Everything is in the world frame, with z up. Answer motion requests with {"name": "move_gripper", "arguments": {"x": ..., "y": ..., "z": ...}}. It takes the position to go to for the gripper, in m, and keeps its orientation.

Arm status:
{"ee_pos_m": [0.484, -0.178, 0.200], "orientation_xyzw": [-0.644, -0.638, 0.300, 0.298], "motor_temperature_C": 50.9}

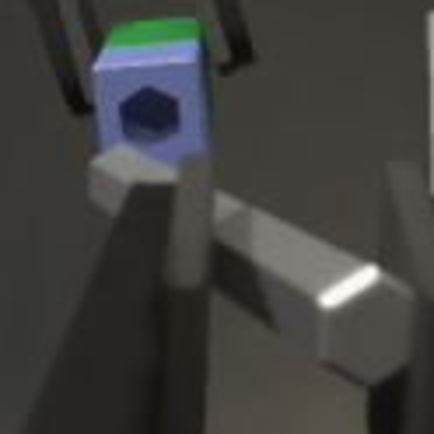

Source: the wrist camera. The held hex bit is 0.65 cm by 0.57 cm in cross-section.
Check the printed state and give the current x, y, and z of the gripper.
[0.484, -0.178, 0.200]
